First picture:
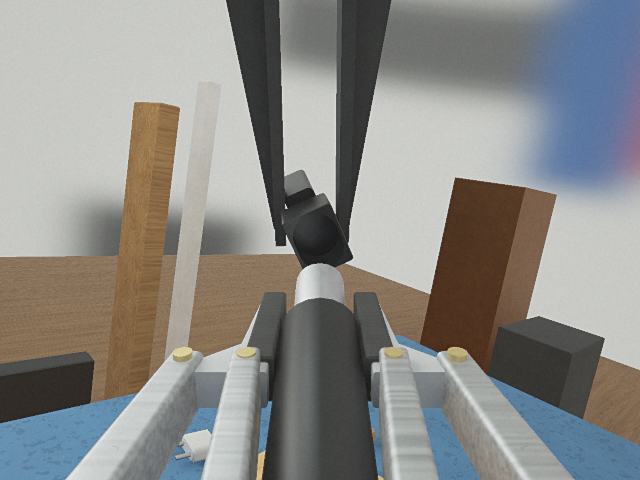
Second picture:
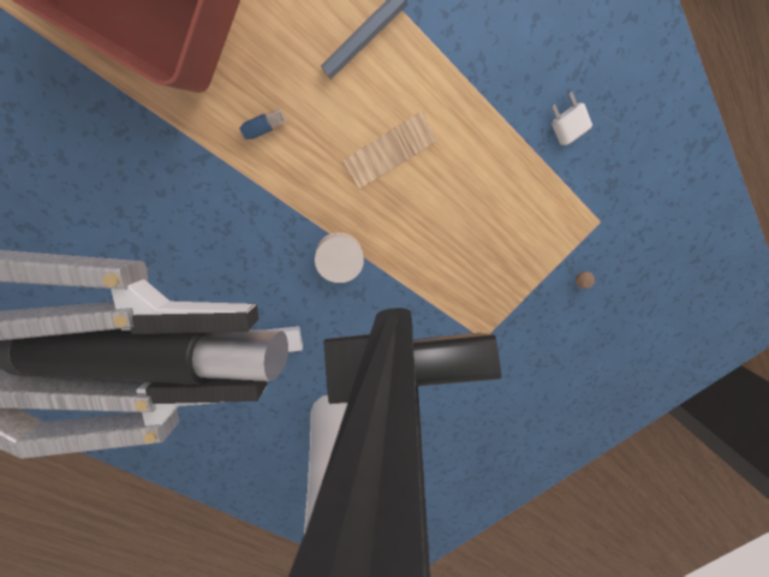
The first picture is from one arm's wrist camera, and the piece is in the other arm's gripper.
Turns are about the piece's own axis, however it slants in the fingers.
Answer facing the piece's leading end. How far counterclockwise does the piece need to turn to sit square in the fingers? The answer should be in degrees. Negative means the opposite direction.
-23

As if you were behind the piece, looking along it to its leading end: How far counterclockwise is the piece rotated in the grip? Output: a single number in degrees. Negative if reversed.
-23

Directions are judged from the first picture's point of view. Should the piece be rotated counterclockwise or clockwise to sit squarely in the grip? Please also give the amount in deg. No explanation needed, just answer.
23° clockwise
